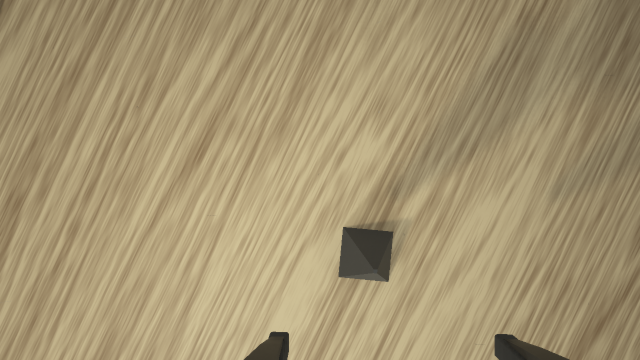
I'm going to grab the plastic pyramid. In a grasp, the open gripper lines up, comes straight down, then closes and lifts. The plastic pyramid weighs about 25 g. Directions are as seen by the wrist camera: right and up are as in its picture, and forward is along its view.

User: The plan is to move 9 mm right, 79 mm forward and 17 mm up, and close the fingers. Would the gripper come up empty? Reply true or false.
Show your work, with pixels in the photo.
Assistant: Open fingertips: (311, 263) and (447, 264)
Their height above the table: 31 mm
Way in: clear.
The fingers overlap it by 18 mm from their tips.
Width at the pads: 16 mm
Once gripped, the pads press on it about 20° from head-on.
Weight: about 25 g
Center of mass: (367, 258), 0 mm horizontally from the middle of where it's gripped
The pads can hold that.
Answer: false

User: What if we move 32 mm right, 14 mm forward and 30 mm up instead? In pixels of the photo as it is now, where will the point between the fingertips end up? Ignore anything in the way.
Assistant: (449, 271)

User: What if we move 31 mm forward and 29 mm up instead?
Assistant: (379, 263)

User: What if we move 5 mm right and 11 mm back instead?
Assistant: (408, 356)

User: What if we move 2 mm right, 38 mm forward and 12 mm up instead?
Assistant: (380, 289)
